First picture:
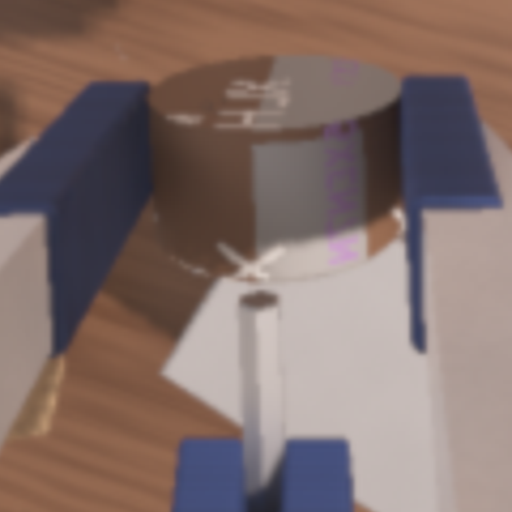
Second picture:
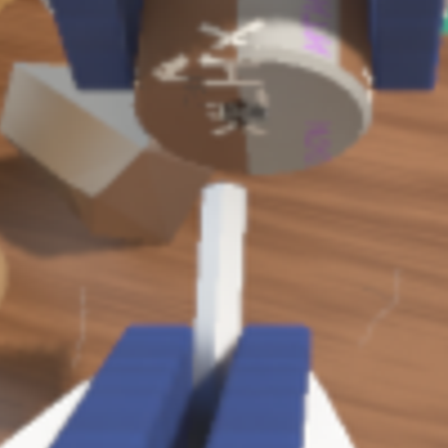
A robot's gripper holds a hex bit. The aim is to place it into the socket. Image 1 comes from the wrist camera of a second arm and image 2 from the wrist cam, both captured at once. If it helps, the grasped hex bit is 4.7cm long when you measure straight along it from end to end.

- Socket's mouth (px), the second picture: [242, 115]
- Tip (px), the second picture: [225, 191]
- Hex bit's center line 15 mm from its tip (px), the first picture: [263, 415]
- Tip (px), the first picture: [258, 298]
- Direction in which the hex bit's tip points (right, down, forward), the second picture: [0.01, -0.86, 0.51]

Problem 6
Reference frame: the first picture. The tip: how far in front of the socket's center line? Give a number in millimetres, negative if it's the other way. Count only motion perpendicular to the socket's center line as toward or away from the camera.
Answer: -2.6

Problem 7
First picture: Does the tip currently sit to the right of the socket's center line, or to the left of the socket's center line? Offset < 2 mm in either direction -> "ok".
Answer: ok

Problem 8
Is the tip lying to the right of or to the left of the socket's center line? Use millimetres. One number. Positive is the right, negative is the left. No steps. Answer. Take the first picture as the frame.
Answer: -1.5
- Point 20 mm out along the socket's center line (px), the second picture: [235, 268]

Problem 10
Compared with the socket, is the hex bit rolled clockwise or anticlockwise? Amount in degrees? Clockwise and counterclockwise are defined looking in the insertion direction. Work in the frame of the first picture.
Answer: Hard to tell from this view: probably between 17° clockwise and 26° anticlockwise. I'd look again from closer, or from another side.
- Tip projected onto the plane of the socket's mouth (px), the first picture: [255, 227]
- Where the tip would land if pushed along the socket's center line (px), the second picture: [228, 126]
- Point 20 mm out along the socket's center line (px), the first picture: [275, 396]
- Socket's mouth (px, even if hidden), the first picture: [269, 236]
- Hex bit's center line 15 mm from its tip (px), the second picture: [219, 310]
